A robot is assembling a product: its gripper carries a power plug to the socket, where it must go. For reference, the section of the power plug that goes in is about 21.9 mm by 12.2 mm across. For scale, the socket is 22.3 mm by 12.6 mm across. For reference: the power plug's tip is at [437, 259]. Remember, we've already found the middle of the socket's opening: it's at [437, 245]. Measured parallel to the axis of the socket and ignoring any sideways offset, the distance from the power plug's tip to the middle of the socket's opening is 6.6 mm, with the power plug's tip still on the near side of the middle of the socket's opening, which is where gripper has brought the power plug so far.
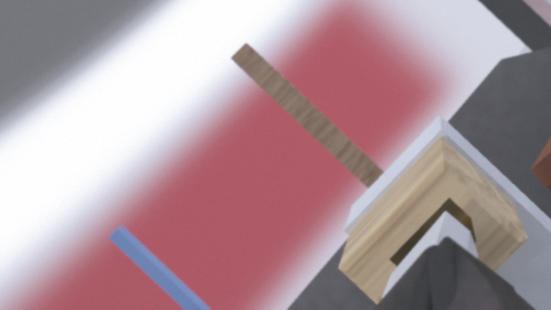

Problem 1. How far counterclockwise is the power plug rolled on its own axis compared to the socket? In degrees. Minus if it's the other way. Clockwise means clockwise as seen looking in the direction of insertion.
6
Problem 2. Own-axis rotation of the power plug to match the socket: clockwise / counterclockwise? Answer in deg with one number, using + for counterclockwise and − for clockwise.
-6
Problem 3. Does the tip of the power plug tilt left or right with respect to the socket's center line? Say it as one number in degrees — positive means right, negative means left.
9
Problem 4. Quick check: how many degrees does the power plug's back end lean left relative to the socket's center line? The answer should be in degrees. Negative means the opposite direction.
9
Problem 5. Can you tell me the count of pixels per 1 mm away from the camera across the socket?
3.9
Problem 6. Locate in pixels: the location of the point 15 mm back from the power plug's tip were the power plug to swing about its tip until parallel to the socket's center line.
[439, 296]
